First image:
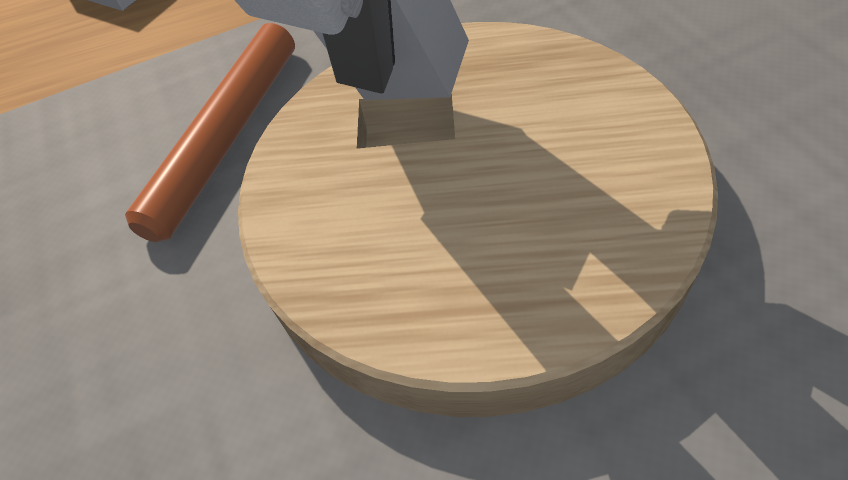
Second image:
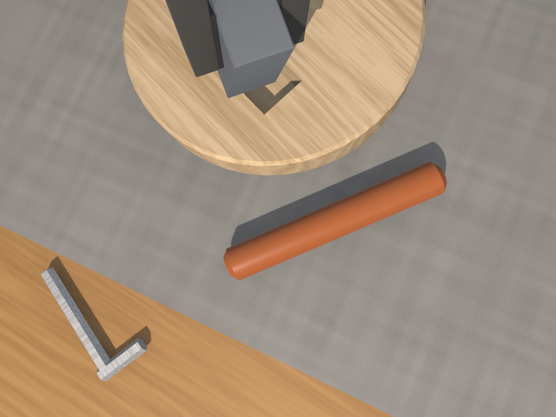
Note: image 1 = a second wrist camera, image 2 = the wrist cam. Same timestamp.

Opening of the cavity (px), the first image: (405, 118)
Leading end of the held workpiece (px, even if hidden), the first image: (416, 72)
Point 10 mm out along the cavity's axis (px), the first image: (399, 85)
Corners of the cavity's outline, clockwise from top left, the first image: (359, 99), (451, 89), (455, 139), (356, 148)
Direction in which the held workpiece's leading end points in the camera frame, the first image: [0.39, 0.45, 0.80]
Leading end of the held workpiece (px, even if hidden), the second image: (238, 57)
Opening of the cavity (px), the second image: (260, 74)
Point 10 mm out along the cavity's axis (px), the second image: (255, 59)
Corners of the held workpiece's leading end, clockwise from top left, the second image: (204, 32), (249, 17), (272, 81), (228, 96)
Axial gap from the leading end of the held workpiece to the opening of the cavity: 10.5 mm
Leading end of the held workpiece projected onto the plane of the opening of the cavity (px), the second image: (244, 72)
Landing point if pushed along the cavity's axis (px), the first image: (421, 107)

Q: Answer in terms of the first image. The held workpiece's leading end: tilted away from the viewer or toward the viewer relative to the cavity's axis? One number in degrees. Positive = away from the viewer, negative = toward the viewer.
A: 3

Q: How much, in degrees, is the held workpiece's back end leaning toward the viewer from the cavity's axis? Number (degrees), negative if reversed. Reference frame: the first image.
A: 3

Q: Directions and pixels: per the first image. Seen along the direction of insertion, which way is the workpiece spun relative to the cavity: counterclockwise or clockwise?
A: It's spun clockwise.

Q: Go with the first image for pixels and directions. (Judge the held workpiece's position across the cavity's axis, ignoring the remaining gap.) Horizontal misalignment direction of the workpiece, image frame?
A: right

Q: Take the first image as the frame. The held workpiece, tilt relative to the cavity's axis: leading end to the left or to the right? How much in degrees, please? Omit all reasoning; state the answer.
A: Right, 17°

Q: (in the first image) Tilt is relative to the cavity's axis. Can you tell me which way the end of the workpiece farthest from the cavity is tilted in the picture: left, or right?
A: Left

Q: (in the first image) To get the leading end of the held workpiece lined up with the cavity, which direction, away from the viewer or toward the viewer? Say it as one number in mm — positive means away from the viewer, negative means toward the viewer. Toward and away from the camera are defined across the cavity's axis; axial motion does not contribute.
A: -2.8

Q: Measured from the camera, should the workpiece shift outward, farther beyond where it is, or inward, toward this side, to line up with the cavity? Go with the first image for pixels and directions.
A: Inward
